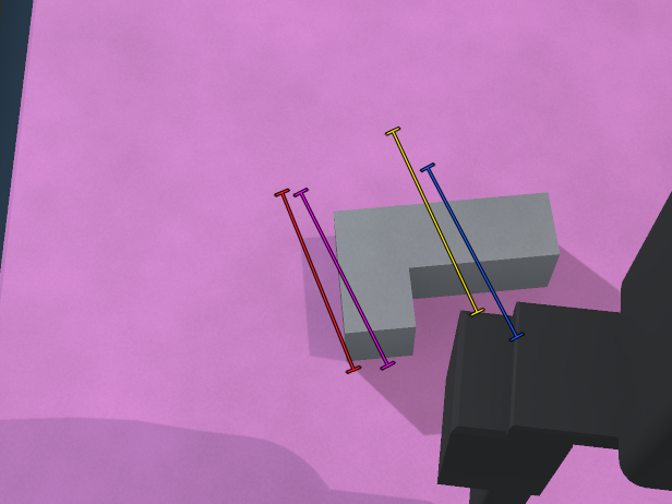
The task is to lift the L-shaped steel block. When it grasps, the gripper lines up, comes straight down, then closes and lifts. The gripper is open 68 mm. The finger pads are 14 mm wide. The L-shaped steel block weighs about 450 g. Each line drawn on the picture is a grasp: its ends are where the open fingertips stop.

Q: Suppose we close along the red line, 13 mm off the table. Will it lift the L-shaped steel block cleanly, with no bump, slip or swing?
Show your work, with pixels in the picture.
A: Open fingertips: (282, 192) and (353, 369)
Way in: clear.
The fingers overlap it by 15 mm from their tips.
They meet a corner or a slope.
That's too steep for friction to hold.
Answer: No
